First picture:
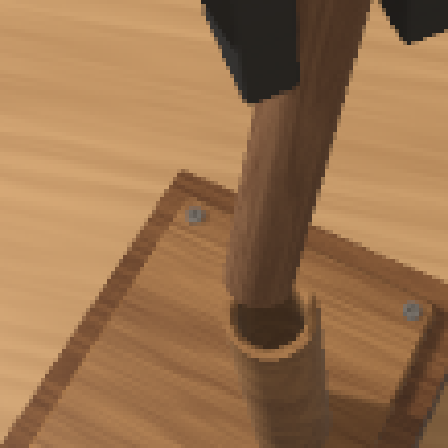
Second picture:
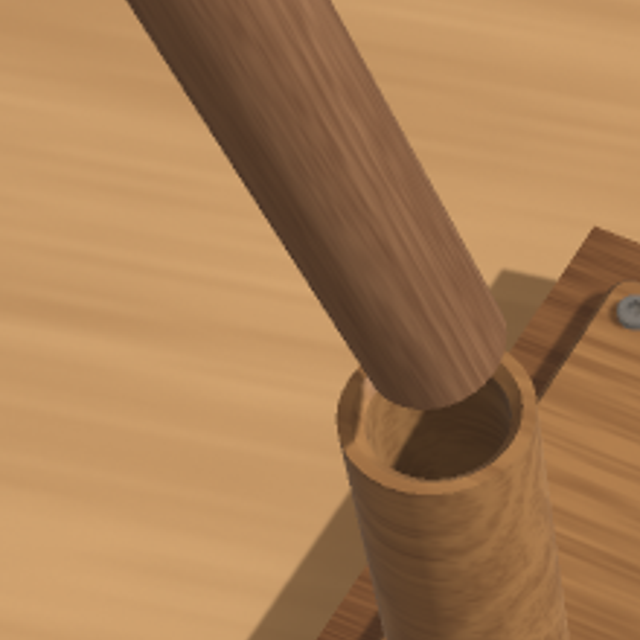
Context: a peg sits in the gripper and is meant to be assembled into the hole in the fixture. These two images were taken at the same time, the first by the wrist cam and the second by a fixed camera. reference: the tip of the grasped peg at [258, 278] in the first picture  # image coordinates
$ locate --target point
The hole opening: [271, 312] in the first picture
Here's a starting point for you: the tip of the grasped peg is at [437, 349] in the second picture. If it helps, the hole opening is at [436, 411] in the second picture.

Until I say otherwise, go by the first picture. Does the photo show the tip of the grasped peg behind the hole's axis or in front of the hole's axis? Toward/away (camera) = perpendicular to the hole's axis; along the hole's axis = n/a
behind
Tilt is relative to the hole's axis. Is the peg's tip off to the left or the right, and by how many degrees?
The left, 12°
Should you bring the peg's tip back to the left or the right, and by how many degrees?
The right, 12°
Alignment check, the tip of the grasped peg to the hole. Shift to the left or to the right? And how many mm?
right, 1.1 mm
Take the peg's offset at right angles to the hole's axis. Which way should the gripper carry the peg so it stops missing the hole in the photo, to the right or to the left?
It should carry it to the right.
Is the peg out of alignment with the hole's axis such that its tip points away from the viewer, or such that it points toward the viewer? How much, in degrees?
toward, 3°
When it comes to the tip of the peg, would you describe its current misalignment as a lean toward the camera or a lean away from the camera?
Toward
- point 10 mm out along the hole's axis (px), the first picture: [267, 291]
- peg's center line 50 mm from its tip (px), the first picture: [295, 115]
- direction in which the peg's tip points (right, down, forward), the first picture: [-0.16, 0.66, 0.73]
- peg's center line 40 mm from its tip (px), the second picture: [285, 92]
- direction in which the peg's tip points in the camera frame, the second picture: [0.21, 0.46, 0.86]
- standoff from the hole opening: 12.1 mm
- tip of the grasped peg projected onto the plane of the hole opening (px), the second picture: [451, 426]
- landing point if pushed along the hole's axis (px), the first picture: [263, 304]
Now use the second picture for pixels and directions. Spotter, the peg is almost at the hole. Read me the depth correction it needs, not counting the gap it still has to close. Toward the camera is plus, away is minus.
-2.0 mm
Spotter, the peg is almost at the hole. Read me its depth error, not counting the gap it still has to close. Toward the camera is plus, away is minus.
+2.0 mm
